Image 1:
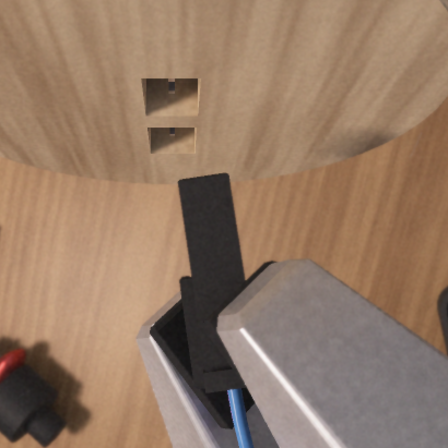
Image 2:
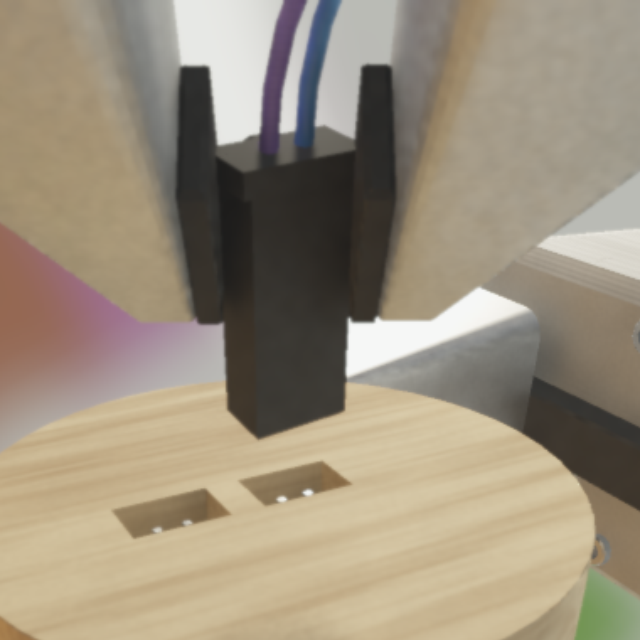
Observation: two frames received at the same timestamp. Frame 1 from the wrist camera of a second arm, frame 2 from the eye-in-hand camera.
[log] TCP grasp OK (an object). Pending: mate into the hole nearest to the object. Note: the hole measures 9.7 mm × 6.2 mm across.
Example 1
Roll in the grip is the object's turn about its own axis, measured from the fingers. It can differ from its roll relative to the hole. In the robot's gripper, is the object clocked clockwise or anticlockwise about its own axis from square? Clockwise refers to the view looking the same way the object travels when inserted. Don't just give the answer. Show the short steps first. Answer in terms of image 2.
Across its tip, its midline runs from (241, 427) to (328, 400)
Square in the fingers, that would run from (235, 413) to (336, 413)
So it's rolled about 31° anticlockwise
Answer: Anticlockwise
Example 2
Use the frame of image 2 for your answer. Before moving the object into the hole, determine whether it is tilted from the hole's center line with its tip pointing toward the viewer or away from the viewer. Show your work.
If it were straight, the object would be seen about 67° from end-on
It's seen about 58° from end-on
Its tail end leans 67 - 58 = 9° toward the viewer, so its tip points away from the viewer
Answer: Away
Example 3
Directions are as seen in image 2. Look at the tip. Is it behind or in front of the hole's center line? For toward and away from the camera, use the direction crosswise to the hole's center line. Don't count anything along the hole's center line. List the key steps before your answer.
Image 2: tip at (285, 413), hole at (294, 482)
Image 1: tip at (203, 184), hole at (171, 98)
Let g be the gap along the axis, d the offset away from image 2's camera, and s the offset to the right in image 2
s ≈ -0.9 mm
In image 2 it looks 6.1 mm out along the axis: 0.89 g + 0.45 d = 6.1
In image 1 it looks 3.6 mm across the axis (right is positive): -0.89 d + 0.46 s = 3.6
Solving: g = 9.1 mm, d = -4.5 mm
Answer: In front
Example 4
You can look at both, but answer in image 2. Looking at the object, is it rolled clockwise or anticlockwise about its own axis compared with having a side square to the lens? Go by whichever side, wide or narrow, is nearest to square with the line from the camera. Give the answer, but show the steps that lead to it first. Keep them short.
Across its tip, its midline runs from (241, 427) to (328, 400)
Square to the camera, that would run from (235, 413) to (336, 413)
So it's rolled about 31° anticlockwise
Answer: Anticlockwise
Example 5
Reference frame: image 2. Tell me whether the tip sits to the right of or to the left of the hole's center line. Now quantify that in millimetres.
Left, 0.9 mm
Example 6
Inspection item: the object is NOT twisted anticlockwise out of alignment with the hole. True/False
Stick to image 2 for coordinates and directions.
False
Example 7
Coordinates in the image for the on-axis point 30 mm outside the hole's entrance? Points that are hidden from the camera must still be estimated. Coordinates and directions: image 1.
(171, 372)
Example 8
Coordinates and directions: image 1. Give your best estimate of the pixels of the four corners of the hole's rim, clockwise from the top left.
(141, 78), (201, 78), (197, 116), (145, 116)
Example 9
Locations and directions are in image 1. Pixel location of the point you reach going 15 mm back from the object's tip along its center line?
(222, 315)
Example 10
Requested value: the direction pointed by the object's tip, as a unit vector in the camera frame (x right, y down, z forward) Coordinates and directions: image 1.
[-0.14, -0.98, 0.12]
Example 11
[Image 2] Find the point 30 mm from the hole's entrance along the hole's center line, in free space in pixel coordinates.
(296, 148)
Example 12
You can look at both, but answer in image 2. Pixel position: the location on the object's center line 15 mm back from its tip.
(286, 247)
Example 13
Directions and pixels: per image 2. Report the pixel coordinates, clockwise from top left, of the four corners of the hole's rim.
(237, 480), (322, 460), (353, 484), (265, 506)
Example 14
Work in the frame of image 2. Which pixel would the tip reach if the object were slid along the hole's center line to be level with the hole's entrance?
(286, 503)
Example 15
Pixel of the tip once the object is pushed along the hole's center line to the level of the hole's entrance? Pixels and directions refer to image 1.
(202, 109)
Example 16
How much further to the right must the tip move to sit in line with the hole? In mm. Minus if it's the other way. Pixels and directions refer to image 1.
-3.5
